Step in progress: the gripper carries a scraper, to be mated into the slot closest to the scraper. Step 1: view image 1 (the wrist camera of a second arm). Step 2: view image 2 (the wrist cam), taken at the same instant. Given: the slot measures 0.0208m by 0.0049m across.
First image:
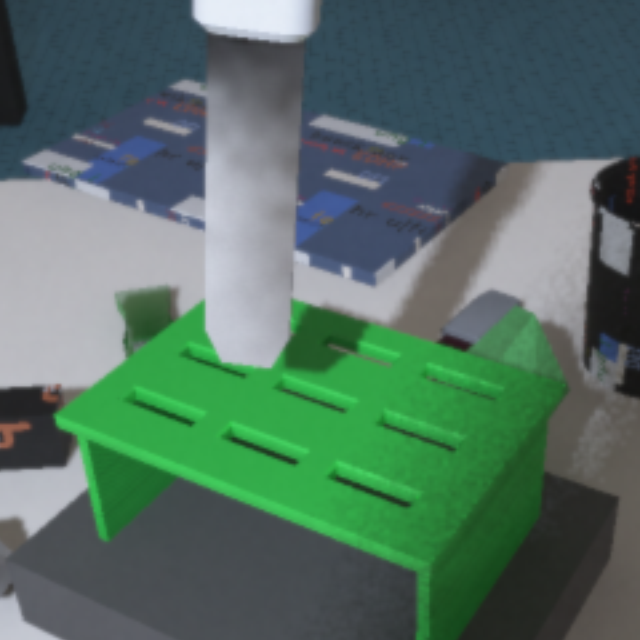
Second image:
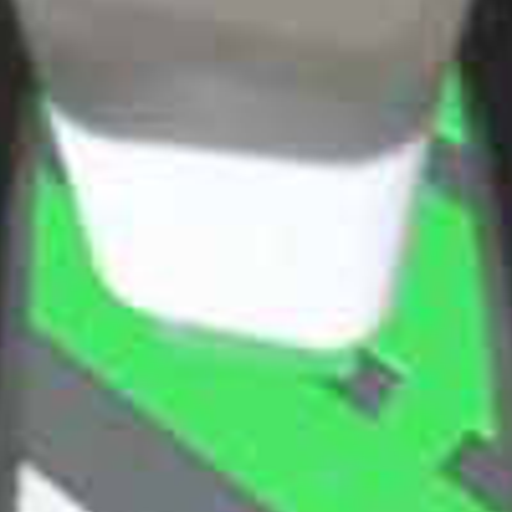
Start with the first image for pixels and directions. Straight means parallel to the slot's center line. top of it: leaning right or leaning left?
right
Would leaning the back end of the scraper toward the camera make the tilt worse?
No
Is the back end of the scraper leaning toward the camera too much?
No
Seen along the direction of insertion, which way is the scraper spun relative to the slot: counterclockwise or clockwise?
It's spun counterclockwise.
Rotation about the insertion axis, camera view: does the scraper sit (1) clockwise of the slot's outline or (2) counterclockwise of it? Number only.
2
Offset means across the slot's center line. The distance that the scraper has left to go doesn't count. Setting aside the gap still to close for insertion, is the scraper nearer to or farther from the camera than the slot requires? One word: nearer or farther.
nearer
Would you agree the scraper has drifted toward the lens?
Yes
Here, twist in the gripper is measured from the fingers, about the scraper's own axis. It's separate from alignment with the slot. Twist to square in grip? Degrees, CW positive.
-14.3°
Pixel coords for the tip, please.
x=246, y=364
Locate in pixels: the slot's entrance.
x=262, y=443
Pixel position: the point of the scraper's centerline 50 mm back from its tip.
x=253, y=141
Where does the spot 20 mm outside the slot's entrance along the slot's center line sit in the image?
x=255, y=372
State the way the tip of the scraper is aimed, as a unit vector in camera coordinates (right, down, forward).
[-0.10, 0.83, 0.55]
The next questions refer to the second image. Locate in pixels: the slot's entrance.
x=303, y=329
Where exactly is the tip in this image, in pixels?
x=257, y=357
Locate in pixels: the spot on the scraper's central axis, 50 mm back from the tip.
x=255, y=273
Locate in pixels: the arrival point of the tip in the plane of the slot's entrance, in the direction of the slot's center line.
x=287, y=378
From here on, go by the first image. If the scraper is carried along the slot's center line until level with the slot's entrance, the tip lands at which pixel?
x=256, y=456
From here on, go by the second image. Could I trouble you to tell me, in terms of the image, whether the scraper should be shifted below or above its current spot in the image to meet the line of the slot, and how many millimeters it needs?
Above, 5 mm
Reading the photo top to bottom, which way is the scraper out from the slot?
Toward the bottom
